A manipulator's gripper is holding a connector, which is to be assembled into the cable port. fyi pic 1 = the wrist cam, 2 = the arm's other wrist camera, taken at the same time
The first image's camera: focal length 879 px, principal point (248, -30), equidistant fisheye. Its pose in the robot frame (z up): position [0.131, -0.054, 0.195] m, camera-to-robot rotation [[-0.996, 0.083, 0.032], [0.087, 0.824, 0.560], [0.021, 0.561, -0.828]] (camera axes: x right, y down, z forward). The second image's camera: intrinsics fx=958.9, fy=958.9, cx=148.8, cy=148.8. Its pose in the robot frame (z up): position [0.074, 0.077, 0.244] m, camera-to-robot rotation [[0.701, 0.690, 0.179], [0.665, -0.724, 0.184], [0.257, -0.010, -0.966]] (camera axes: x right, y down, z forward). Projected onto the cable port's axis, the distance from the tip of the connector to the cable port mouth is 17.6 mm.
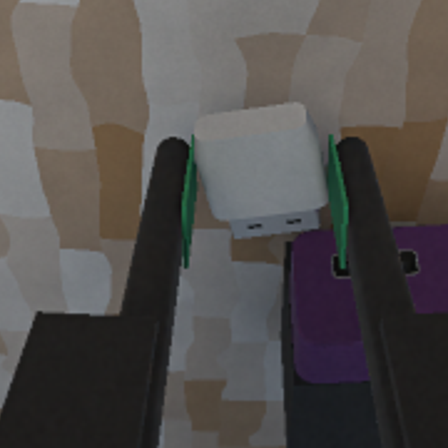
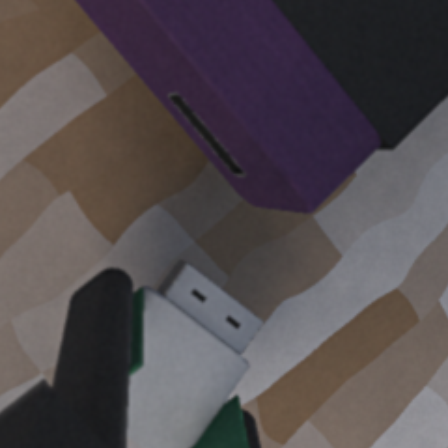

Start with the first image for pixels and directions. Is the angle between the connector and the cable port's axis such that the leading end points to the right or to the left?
Right
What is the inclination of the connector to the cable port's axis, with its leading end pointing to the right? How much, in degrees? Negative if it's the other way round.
11
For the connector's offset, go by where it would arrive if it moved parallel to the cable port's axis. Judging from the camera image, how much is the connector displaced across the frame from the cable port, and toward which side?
23.7 mm toward the left
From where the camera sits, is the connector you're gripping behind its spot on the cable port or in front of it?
In front
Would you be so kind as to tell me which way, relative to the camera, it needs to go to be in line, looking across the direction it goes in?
Away from the camera
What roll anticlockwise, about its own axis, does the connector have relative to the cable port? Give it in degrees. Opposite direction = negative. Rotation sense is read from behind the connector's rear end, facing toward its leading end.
-1
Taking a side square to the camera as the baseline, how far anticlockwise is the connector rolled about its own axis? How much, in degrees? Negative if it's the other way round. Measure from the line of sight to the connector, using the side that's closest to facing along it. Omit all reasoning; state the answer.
-10
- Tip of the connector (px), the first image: (276, 224)
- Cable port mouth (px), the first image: (375, 264)
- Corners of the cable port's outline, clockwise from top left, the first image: (332, 255), (414, 251), (418, 272), (334, 277)
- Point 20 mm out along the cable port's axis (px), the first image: (384, 211)
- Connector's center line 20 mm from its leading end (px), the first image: (260, 163)
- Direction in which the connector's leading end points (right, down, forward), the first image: [0.19, 0.83, 0.53]
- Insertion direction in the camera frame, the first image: [0.00, 0.83, 0.56]
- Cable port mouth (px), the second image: (206, 135)
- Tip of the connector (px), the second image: (222, 290)
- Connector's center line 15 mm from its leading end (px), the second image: (175, 354)
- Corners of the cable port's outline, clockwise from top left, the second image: (168, 96), (178, 93), (245, 174), (234, 174)
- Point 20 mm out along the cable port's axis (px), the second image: (131, 205)
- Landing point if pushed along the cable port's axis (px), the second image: (286, 228)
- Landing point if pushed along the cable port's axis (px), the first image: (275, 270)
